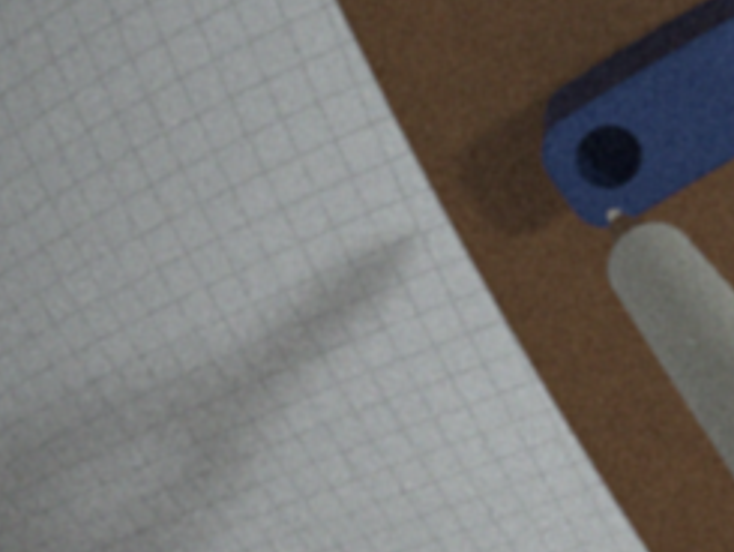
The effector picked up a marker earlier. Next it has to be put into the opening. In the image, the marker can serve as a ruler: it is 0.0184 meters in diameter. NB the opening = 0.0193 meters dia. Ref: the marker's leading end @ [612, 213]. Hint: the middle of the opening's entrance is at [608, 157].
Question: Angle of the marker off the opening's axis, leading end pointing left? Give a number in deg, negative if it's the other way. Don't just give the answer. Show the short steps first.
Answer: Leading end at [612, 213]
50 mm back along its center line: [677, 299]
If it were straight, that would be at [626, 312]
The difference has a component of 52.2 px right
At about 5.17 px/mm, that's 52.2 / 5.17 = 10.1 mm
Its rear end leans asin(10.1 / 50) = 12° that way, so its leading end points left
Final answer: 12

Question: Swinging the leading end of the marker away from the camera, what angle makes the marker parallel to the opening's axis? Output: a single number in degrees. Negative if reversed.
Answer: -1

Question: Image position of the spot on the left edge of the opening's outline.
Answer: [574, 162]

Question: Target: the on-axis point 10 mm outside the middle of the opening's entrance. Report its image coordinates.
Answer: [610, 169]

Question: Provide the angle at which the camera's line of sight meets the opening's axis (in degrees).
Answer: 19

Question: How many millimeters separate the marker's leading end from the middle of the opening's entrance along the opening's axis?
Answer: Can't tell exactly from this far: probably 25 to 52 mm. A closer look would settle it.

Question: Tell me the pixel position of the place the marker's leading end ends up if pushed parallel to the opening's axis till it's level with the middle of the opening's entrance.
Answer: [605, 158]

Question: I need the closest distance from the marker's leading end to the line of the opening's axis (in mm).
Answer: 1.0
